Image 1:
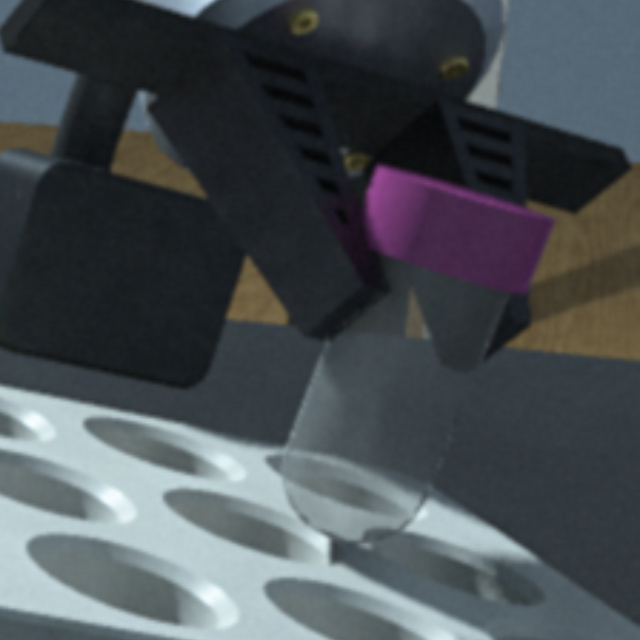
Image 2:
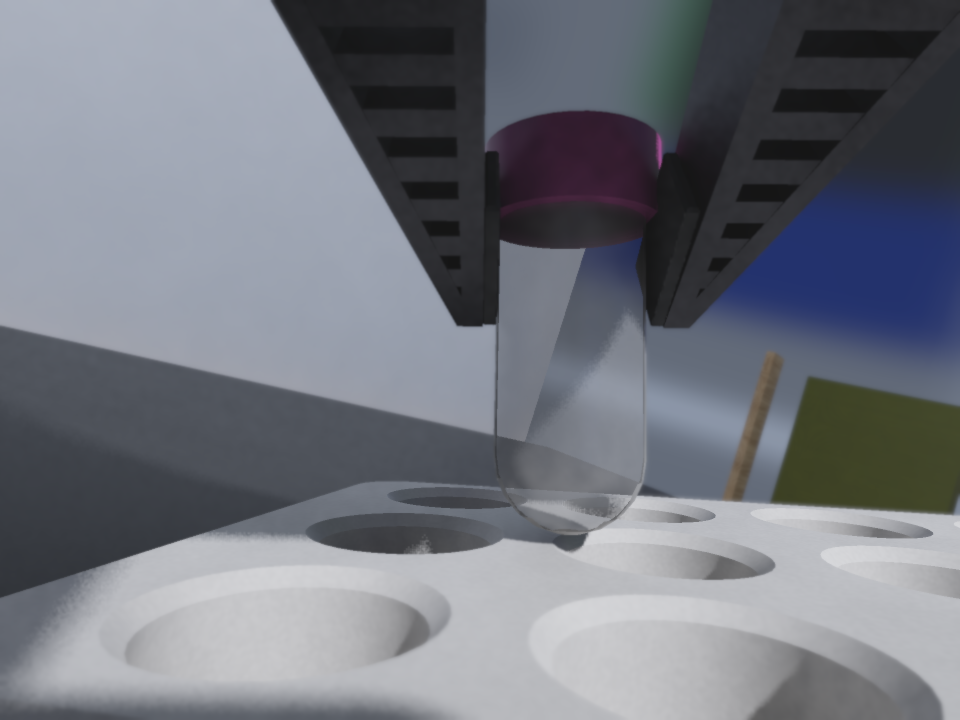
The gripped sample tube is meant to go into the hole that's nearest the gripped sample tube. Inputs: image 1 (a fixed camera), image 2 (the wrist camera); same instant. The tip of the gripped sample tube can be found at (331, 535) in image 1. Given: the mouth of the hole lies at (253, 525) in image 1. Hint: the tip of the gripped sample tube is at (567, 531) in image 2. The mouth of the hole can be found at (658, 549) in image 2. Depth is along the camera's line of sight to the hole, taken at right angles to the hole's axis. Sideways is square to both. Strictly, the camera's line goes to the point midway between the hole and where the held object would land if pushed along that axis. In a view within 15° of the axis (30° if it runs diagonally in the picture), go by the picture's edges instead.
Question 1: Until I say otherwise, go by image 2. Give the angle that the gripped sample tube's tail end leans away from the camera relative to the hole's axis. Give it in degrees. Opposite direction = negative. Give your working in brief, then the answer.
Tip at (567, 531)
50 mm back along its center line: (570, 215)
If it were straight, that would be at (576, 215)
The difference has a component of 0.4 px closer to the camera
At about 2.02 px/mm, that's 0.4 / 2.02 = 0.2 mm
Its tail end leans asin(0.2 / 50) = 0° that way
=> 0

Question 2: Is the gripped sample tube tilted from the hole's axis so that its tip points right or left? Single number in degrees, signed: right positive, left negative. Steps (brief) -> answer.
Tip at (567, 531)
50 mm back along its center line: (570, 215)
If it were straight, that would be at (576, 215)
The difference has a component of 5.7 px left
At about 6.27 px/mm, that's 5.7 / 6.27 = 0.9 mm
Its tail end leans asin(0.9 / 50) = 1° that way, so its tip points right
=> 1
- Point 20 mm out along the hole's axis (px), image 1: (294, 414)
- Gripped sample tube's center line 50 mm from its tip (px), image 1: (441, 253)
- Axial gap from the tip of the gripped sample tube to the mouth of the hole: 1.3 mm
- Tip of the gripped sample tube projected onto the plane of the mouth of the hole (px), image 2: (567, 540)
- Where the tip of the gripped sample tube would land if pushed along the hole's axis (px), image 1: (328, 543)

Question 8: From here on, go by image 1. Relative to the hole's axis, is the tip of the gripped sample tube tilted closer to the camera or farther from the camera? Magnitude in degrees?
Closer, 1°

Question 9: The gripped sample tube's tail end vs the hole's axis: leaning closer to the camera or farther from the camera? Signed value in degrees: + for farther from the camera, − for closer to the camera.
1
